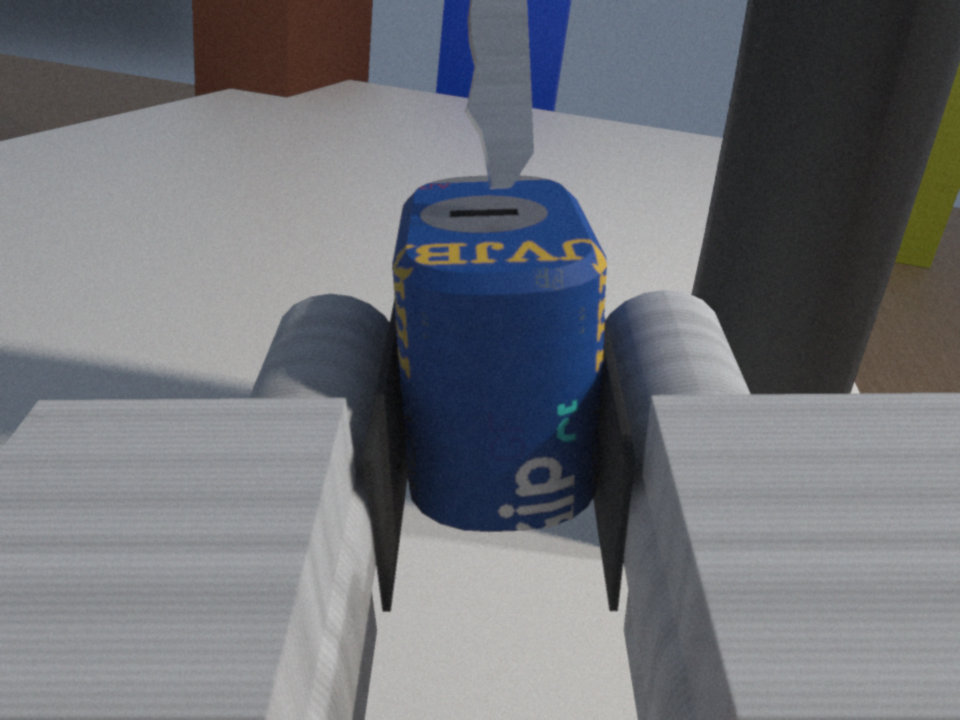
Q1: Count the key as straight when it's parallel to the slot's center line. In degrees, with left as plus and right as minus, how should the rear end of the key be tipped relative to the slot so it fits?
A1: -2°

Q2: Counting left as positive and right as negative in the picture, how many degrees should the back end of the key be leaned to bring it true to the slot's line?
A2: -2°

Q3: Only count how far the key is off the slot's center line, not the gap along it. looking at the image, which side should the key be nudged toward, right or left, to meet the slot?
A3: left

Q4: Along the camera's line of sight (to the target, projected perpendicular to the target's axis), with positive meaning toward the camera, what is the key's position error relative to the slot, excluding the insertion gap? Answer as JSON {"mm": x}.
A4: {"mm": 1}

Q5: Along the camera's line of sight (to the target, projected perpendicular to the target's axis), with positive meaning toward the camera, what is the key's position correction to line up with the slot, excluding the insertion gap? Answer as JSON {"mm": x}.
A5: {"mm": -1}

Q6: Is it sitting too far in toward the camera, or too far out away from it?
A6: Too far in toward the camera

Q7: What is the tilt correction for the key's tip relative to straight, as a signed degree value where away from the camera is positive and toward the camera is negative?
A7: +20°
